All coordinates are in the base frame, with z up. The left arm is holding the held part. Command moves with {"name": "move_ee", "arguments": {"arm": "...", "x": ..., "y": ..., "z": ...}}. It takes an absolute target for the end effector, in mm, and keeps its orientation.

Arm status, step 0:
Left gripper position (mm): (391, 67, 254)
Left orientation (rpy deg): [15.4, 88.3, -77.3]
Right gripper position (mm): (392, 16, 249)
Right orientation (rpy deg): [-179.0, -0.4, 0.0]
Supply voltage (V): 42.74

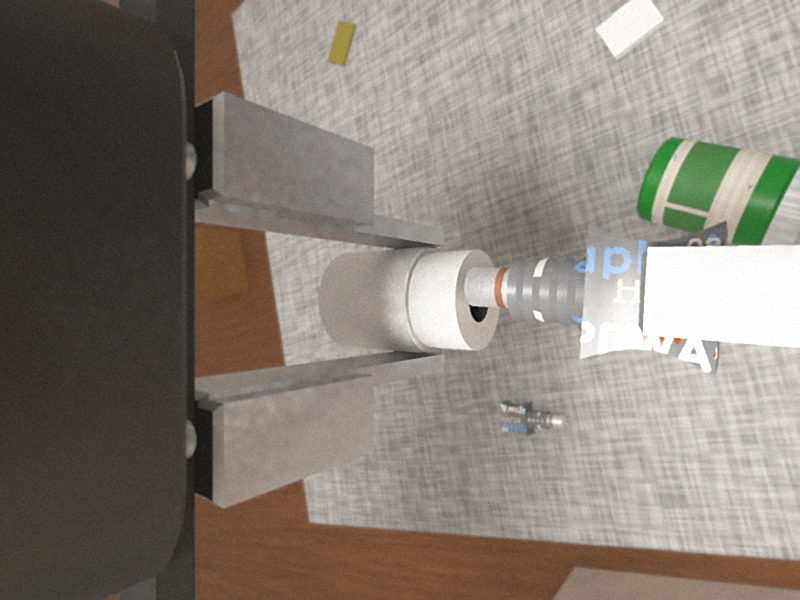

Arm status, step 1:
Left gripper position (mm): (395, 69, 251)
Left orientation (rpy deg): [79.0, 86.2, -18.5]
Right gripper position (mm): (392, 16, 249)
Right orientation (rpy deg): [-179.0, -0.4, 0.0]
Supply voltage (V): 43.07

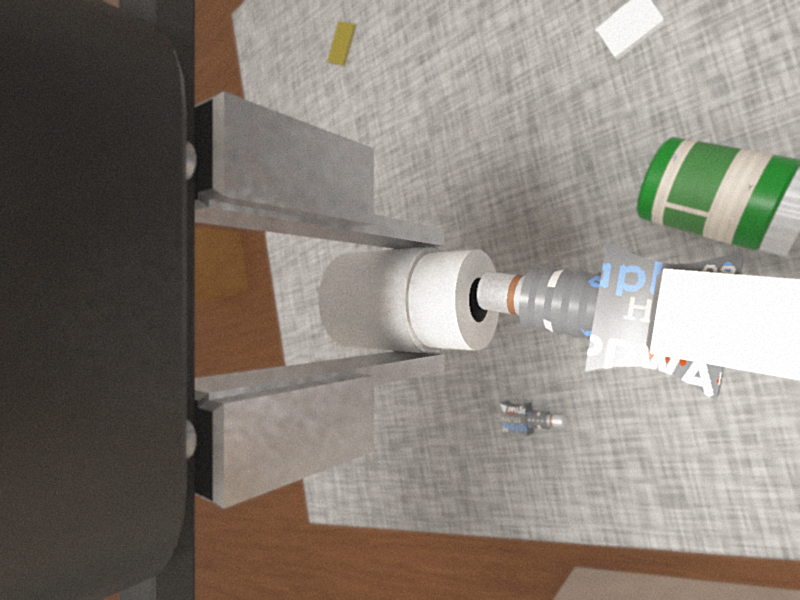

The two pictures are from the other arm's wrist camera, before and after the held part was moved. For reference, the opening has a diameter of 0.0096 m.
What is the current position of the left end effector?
(395, 69, 251)

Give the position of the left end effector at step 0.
(391, 67, 254)

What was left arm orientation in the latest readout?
[79.0, 86.2, -18.5]

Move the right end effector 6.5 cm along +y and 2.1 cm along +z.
{"name": "move_ee", "arguments": {"arm": "right", "x": 392, "y": 81, "z": 270}}
